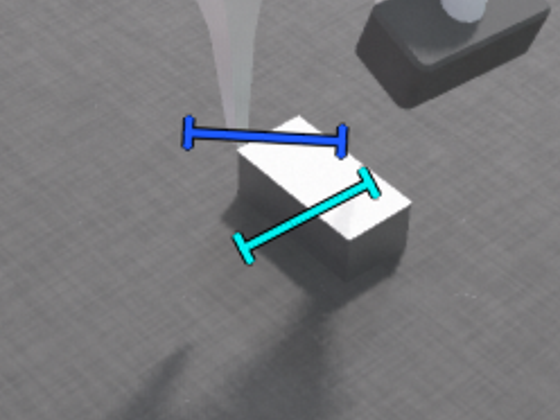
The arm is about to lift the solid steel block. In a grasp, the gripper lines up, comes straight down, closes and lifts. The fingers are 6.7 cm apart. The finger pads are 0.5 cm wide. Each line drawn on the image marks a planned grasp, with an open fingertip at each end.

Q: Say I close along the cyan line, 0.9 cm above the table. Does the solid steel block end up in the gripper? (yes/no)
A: yes
